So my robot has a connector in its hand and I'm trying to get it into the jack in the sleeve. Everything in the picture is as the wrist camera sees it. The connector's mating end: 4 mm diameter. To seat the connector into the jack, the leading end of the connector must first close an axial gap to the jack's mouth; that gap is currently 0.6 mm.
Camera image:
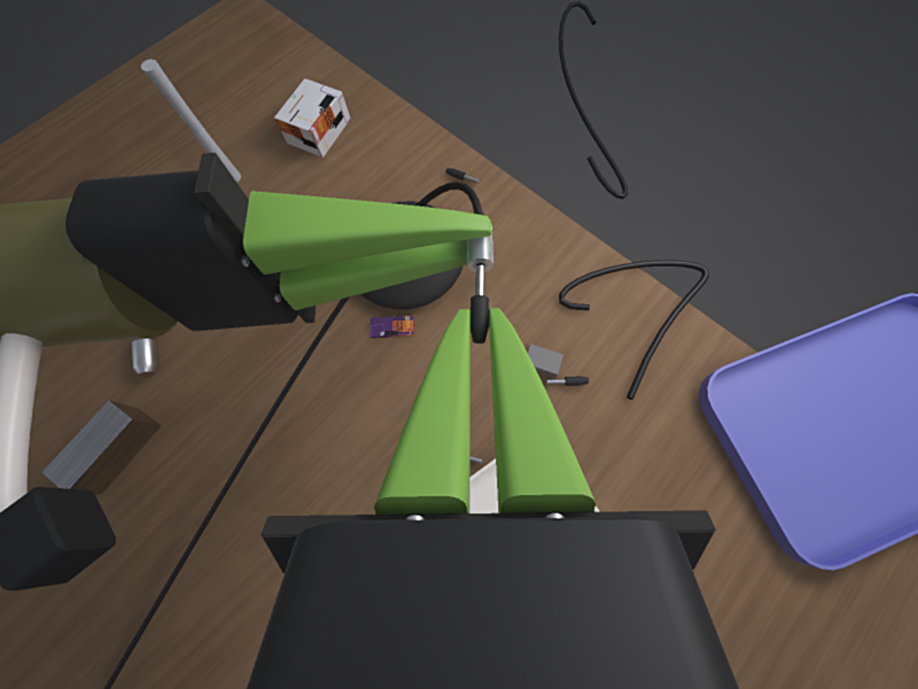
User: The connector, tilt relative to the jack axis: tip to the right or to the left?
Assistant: Right
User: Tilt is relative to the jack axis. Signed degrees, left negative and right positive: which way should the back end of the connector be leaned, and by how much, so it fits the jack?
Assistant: +2.1°
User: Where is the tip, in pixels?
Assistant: [480, 266]
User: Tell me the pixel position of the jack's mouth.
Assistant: [480, 265]
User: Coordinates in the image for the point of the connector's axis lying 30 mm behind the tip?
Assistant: [479, 322]
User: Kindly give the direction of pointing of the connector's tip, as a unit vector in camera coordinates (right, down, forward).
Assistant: [0.03, -0.92, 0.39]
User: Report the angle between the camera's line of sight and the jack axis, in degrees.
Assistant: 57.1 degrees
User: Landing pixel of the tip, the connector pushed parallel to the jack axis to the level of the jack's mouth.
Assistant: [480, 265]
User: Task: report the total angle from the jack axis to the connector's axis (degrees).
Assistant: 2.1 degrees
